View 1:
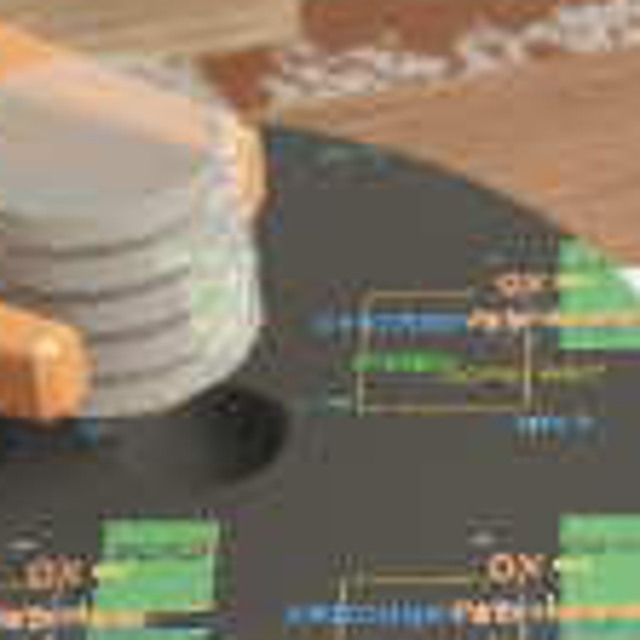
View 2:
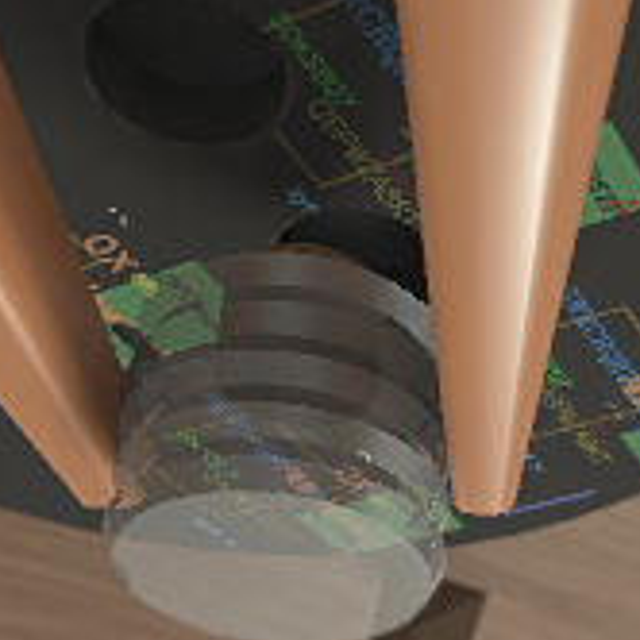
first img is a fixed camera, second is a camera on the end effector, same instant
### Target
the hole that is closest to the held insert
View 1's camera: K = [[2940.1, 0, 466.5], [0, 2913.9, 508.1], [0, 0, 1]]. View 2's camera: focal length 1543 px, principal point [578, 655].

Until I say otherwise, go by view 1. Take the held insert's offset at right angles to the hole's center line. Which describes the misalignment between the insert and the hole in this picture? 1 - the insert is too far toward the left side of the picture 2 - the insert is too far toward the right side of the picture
1
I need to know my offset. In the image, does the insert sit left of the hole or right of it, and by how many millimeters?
Left of it, 9 mm
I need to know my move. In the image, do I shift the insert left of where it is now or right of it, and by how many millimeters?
Right of it, 9 mm
